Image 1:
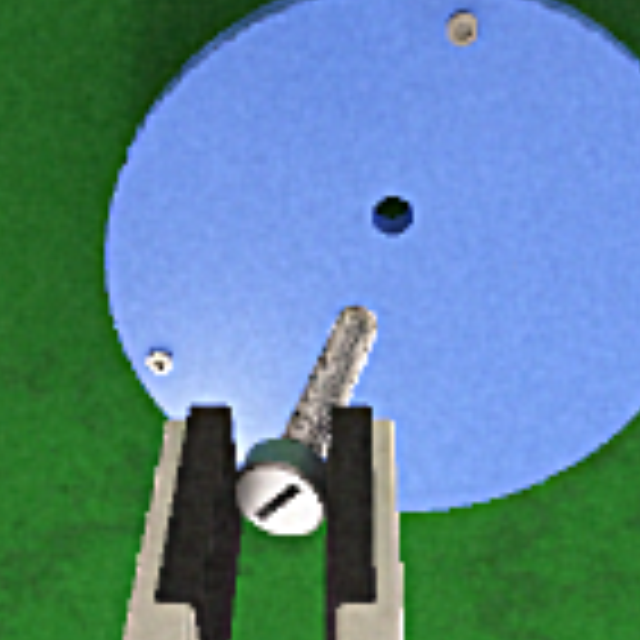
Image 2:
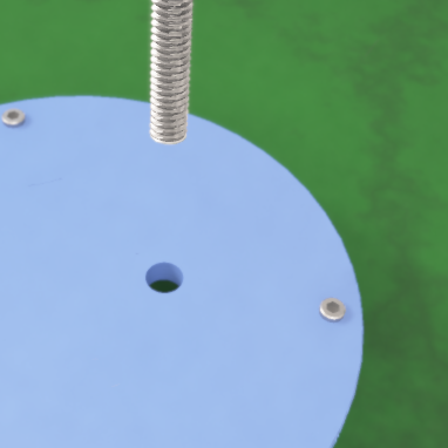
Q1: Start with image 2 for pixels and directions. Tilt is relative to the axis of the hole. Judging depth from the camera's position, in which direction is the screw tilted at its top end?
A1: Away from the camera's position

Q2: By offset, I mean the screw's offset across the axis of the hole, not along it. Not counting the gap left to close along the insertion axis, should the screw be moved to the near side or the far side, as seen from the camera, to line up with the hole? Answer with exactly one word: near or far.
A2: near

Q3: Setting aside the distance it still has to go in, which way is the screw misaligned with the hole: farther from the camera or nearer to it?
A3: Farther

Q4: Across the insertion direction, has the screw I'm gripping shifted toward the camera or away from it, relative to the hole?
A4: It has shifted away from the camera.
